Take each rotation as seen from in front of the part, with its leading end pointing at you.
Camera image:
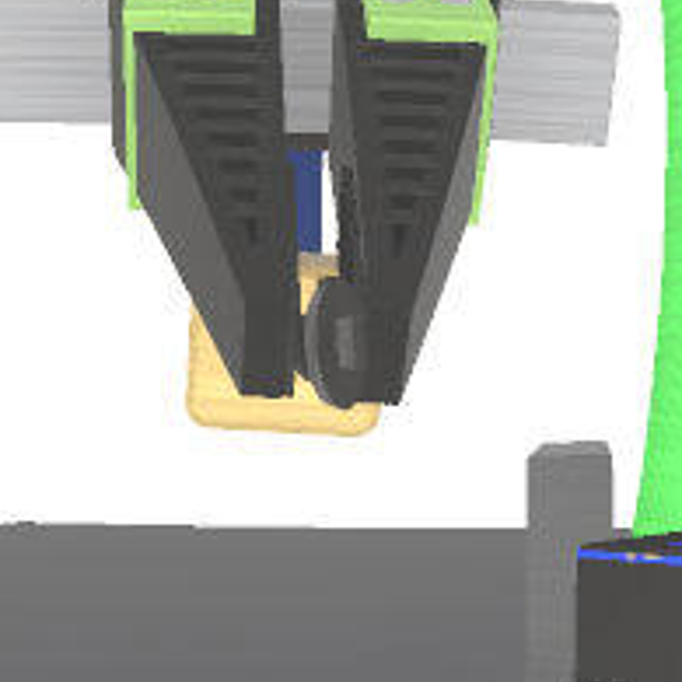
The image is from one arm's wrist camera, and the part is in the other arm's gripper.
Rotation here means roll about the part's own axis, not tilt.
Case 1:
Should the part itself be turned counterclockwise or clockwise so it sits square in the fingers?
clockwise
